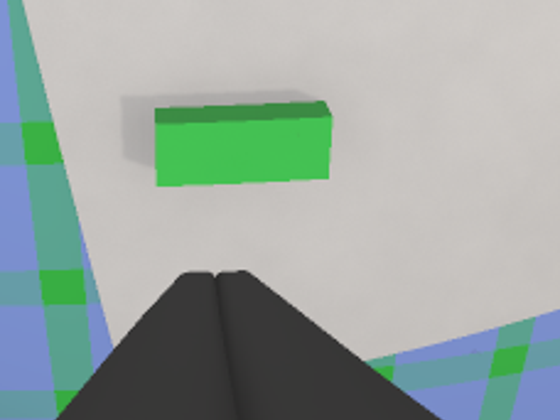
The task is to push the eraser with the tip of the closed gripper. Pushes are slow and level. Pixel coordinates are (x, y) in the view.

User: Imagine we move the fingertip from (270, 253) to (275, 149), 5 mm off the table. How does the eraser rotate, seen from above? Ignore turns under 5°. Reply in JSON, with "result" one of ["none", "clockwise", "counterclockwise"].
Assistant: {"result": "counterclockwise"}
